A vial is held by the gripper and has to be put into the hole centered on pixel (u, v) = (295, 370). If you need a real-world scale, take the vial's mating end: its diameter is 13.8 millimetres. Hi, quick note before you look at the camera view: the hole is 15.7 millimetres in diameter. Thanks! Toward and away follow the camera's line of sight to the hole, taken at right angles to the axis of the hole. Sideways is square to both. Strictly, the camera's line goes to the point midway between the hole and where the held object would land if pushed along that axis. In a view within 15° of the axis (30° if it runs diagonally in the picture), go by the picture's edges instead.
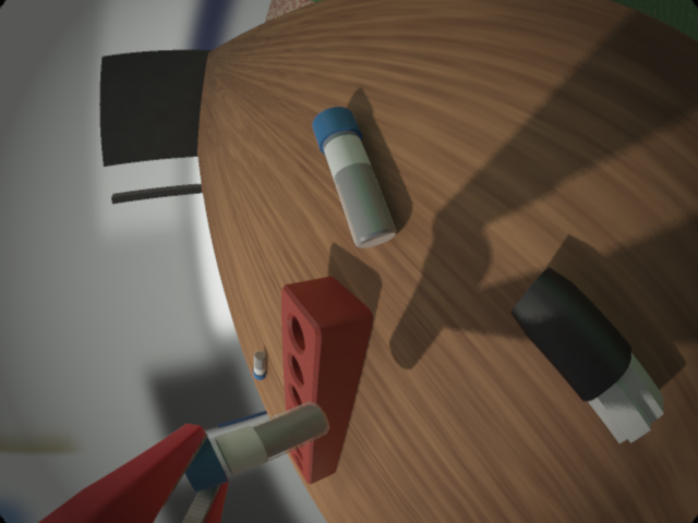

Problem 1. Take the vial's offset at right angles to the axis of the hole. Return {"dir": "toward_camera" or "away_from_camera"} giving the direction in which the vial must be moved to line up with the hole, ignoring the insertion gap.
{"dir": "away_from_camera"}
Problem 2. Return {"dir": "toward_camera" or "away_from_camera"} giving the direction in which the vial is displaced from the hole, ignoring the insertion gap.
{"dir": "toward_camera"}
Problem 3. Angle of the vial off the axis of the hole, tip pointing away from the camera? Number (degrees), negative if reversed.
8
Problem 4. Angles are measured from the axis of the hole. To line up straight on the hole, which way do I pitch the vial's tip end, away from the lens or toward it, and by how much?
Toward the lens, 8°
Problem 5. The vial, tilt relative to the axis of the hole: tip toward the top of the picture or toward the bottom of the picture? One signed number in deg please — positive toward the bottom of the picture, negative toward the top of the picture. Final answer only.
-2
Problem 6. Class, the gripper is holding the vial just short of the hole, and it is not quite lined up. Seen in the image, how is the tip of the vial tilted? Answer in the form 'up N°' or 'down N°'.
up 2°
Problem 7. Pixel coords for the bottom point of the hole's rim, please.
(301, 385)
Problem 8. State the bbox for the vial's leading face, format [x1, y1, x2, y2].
[309, 402, 329, 431]
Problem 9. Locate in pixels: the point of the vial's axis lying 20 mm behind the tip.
(271, 438)
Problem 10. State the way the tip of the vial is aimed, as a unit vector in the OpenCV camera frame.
[0.74, -0.10, 0.66]
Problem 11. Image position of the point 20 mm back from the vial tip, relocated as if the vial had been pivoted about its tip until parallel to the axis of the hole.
(268, 436)
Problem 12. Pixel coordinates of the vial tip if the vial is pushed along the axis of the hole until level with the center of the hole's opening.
(335, 410)
